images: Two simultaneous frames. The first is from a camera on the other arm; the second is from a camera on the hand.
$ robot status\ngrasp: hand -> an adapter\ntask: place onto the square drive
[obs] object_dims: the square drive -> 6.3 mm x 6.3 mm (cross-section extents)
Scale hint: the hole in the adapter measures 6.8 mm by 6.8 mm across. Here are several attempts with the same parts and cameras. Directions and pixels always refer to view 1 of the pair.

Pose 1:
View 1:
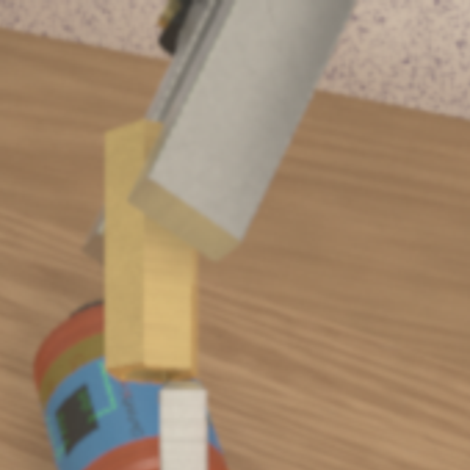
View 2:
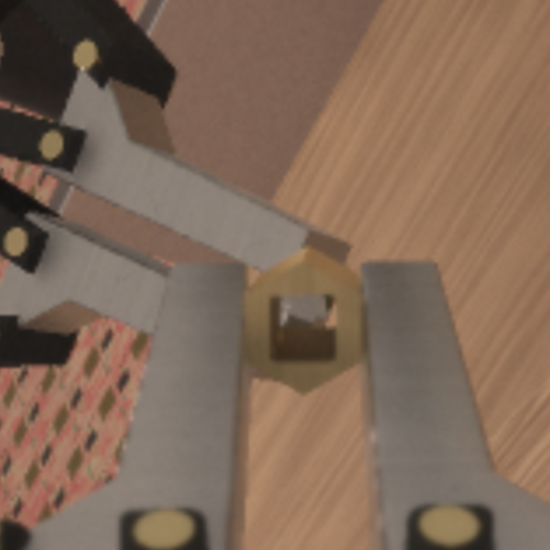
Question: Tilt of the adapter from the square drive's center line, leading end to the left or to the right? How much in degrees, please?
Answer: Left, 0.9°
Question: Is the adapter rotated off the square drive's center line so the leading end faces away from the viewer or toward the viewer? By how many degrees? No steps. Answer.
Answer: Away, 0.8°

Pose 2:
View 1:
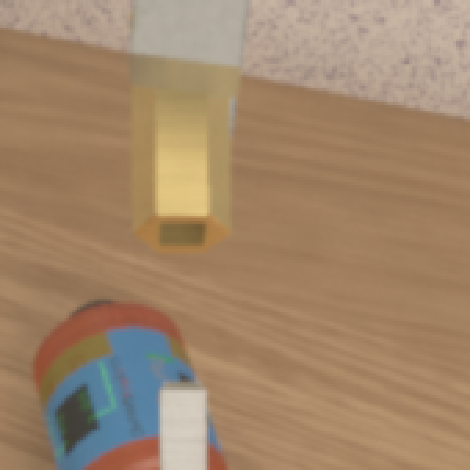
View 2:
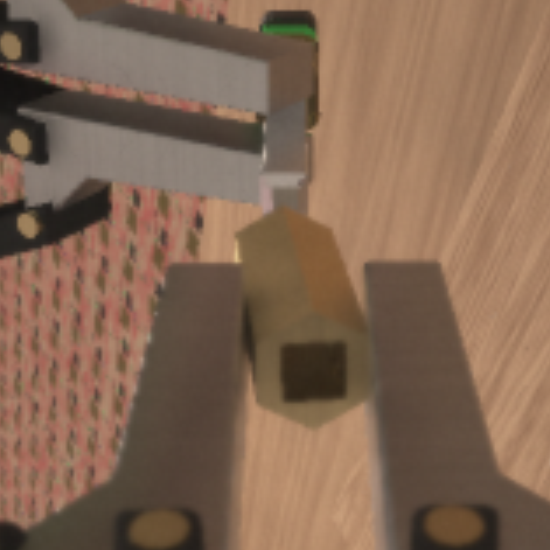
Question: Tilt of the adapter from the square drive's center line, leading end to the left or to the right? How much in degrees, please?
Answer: Right, 0.2°
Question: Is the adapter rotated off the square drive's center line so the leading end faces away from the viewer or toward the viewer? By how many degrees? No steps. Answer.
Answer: Toward, 6.3°

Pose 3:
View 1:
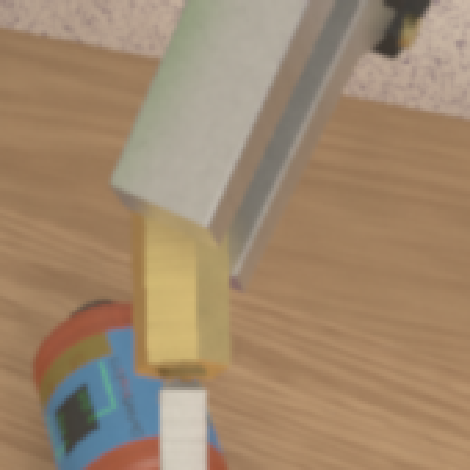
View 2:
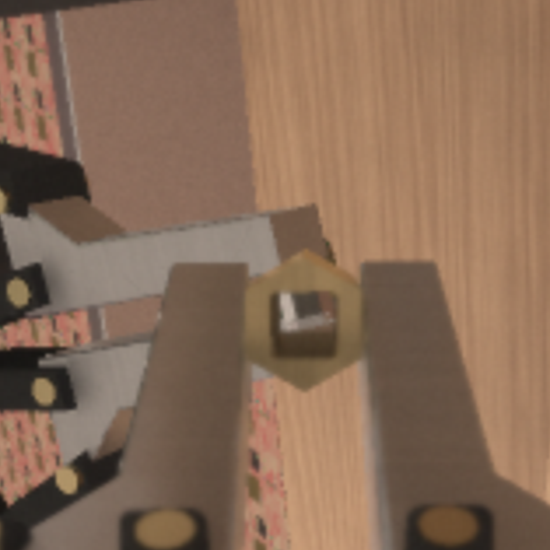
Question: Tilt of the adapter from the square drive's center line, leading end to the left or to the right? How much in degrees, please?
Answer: Right, 0.6°
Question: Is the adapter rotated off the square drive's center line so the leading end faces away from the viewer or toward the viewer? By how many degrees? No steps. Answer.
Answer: Away, 0.5°

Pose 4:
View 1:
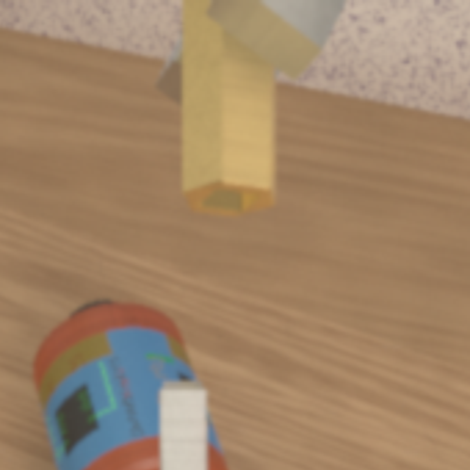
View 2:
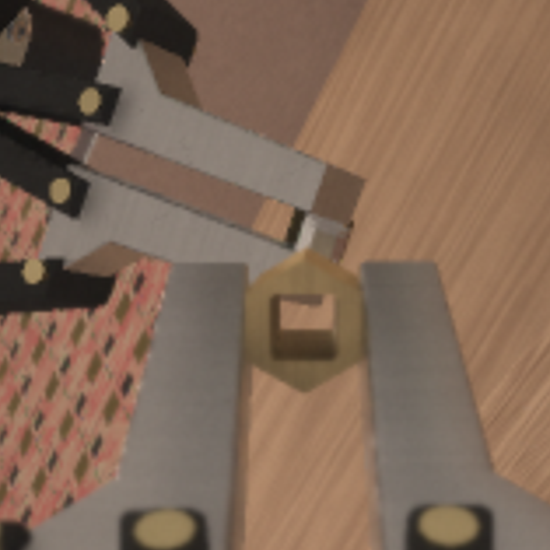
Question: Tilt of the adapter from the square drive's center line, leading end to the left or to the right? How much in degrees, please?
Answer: Left, 0.5°
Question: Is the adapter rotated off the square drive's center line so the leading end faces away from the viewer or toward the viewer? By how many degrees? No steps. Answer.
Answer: Away, 0.7°
